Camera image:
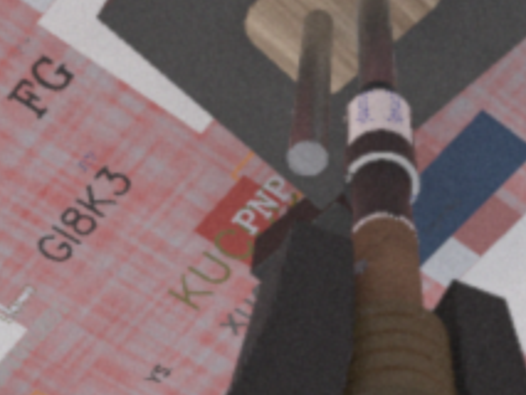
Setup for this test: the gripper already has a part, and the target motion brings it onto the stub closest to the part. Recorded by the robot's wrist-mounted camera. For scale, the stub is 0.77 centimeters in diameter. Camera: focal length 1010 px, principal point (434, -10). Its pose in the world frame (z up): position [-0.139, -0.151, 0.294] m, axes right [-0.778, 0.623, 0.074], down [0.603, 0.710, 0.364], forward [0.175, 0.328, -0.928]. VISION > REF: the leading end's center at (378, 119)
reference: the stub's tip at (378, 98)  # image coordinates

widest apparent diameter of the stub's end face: 41 px
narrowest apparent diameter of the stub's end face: 36 px
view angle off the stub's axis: 27°
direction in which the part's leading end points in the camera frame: [-0.07, -0.36, 0.93]
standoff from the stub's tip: 0.0080 m
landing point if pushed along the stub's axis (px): (377, 99)
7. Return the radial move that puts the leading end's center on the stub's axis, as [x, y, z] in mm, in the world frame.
[-0.3, -0.1, 0.0]
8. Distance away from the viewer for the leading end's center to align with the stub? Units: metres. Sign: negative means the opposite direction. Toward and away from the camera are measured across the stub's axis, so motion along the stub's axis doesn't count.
-0.0003
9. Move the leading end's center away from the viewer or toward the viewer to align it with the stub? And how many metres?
toward, 0.0003 m
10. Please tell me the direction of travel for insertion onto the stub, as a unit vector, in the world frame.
[0.00, 0.00, -1.00]
